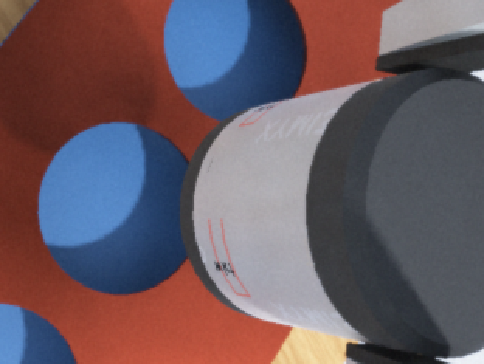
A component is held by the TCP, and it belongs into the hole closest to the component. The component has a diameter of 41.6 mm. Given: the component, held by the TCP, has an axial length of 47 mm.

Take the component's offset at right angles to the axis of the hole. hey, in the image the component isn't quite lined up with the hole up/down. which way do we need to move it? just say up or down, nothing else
up
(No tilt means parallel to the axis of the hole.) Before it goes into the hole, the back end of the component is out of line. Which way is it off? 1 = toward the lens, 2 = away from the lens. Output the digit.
2
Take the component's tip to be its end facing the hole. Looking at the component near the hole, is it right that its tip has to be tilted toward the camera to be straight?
No
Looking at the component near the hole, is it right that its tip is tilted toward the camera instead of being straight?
Yes
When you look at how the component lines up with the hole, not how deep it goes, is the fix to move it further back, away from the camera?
No
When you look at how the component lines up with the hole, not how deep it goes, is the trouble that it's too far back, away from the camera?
Yes
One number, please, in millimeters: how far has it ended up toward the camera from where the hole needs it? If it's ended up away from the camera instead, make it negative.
-15.6 mm
